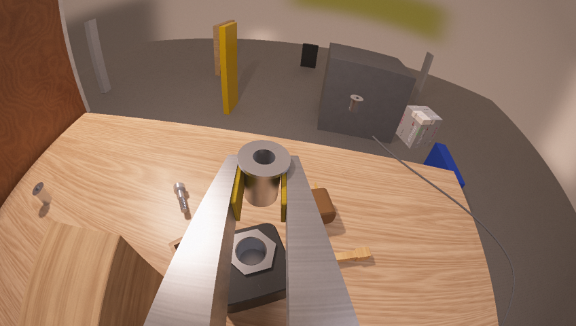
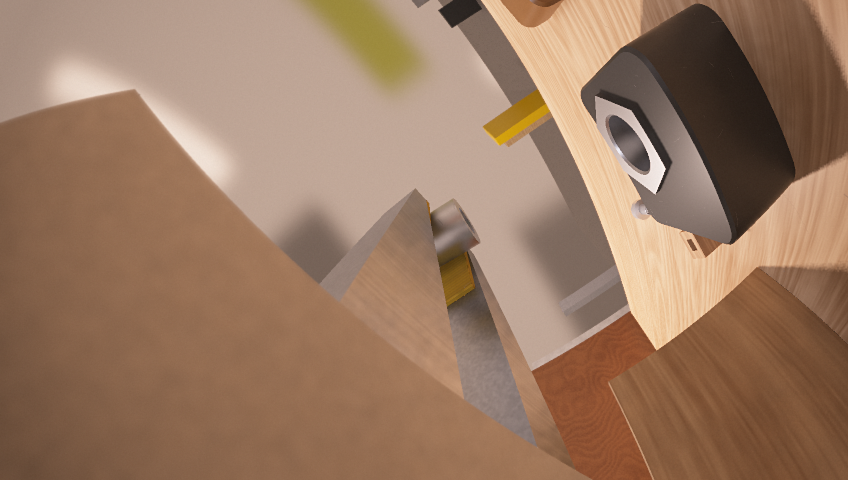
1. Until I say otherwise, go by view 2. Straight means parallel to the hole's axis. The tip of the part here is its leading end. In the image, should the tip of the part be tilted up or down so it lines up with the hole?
up
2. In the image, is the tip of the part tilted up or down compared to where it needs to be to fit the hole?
down
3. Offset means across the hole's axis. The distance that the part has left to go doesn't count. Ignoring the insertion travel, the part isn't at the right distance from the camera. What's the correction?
Bring it closer to the camera.
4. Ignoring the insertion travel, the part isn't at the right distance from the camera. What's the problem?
It's too far from the camera.
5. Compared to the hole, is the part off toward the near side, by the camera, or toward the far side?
Toward the far side, 2.9 mm.
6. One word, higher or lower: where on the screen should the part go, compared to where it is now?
lower
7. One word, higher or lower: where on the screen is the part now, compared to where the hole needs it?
higher
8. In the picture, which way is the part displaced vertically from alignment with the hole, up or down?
Up
